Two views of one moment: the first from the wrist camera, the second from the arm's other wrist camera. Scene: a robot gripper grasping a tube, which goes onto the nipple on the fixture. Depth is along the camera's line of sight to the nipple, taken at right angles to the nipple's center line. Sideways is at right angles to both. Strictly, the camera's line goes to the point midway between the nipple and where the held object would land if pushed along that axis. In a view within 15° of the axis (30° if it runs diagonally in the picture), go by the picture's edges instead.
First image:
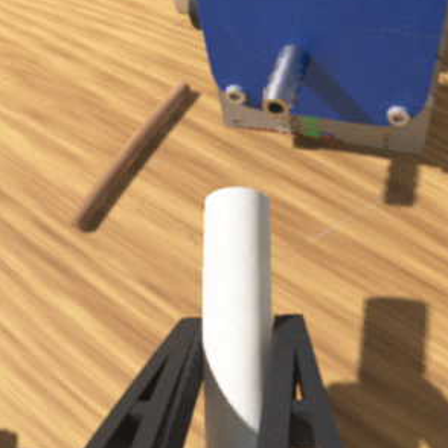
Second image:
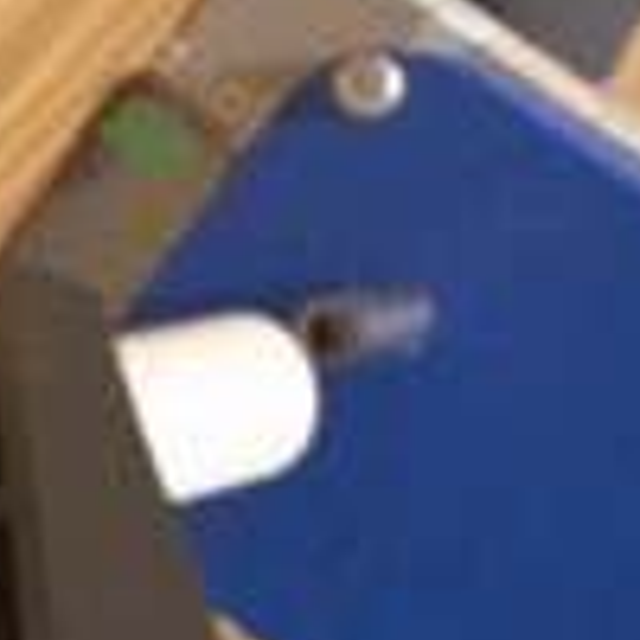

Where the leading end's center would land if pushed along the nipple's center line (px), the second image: x=363, y=361
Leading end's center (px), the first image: x=238, y=201
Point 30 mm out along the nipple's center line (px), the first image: x=231, y=239
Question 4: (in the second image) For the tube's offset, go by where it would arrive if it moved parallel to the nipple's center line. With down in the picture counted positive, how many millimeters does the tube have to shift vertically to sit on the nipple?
-2.8 mm
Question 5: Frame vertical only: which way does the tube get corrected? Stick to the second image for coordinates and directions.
Toward the top
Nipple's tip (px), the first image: x=275, y=108
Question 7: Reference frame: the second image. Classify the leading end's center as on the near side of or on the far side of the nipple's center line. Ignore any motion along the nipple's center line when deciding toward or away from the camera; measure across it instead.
Near side
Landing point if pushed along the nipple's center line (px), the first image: x=275, y=95
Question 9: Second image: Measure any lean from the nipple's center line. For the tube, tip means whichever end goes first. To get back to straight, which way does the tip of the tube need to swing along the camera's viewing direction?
Away from the camera
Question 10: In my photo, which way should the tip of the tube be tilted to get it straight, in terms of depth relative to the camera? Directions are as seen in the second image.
Away from the camera
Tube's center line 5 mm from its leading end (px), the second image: x=195, y=407
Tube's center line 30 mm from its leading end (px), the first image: x=239, y=388
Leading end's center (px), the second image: x=245, y=394
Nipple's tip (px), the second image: x=328, y=332
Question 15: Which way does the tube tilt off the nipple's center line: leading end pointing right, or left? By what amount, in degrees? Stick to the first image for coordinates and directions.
Left, 16°
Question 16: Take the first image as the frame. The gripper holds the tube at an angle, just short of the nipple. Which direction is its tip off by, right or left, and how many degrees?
Left, 16 degrees
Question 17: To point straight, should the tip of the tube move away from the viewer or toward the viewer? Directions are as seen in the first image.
away
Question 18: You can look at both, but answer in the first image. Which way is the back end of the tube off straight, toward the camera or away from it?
Away from the camera, by 6°.
